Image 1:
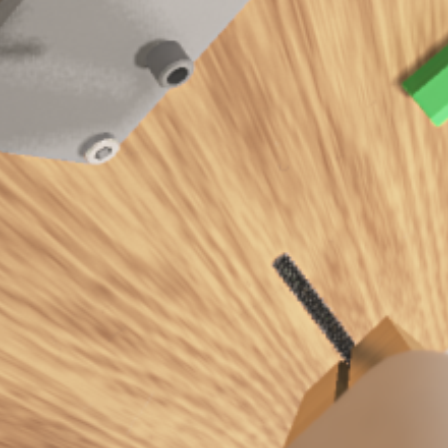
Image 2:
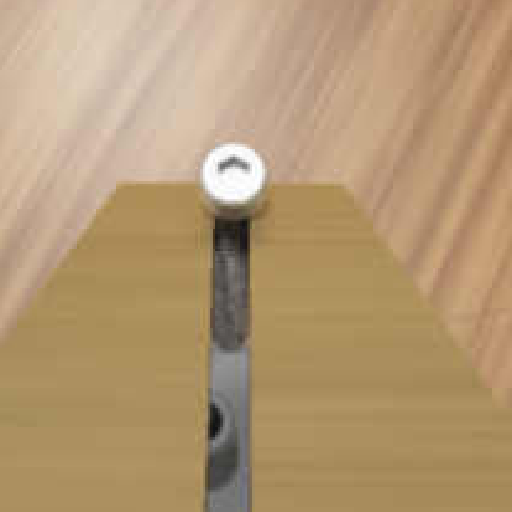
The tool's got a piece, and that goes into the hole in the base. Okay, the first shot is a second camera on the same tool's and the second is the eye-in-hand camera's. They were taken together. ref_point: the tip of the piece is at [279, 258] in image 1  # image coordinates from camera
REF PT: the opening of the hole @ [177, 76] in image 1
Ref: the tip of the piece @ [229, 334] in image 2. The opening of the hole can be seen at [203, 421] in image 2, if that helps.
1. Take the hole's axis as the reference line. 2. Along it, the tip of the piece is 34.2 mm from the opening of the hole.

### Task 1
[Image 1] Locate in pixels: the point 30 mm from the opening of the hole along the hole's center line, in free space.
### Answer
[277, 223]
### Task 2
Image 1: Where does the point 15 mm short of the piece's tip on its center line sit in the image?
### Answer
[346, 347]
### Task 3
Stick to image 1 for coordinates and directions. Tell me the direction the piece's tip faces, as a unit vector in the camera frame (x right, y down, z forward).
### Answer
[-0.63, -0.71, 0.32]
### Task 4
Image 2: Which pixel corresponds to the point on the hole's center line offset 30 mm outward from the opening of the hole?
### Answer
[199, 339]
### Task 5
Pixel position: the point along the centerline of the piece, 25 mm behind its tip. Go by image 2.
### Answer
[233, 179]
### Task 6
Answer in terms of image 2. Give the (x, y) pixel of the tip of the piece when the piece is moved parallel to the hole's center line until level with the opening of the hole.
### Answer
[228, 428]
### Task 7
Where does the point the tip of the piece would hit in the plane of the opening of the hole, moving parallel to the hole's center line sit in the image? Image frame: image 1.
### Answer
[164, 85]
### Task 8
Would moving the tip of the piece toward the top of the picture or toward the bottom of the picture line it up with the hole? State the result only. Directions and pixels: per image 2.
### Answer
up
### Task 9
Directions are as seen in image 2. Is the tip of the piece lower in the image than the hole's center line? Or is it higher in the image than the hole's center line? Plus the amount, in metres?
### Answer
lower, 0.0007 m
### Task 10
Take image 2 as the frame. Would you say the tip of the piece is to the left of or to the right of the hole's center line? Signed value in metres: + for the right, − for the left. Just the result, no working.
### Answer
0.0024
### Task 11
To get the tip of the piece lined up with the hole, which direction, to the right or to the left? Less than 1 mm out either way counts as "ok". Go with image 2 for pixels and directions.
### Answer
left
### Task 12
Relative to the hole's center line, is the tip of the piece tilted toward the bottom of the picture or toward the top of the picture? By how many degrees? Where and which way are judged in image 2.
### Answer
down, 9 degrees
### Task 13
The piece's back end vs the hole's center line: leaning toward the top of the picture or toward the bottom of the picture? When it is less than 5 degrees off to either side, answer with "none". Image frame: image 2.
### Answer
up
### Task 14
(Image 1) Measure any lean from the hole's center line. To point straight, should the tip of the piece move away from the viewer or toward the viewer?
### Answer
away
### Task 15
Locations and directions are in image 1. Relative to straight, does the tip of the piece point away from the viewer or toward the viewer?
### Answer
toward
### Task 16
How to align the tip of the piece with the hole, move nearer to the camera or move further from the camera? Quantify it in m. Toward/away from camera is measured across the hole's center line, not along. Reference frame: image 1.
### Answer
nearer, 0.0004 m
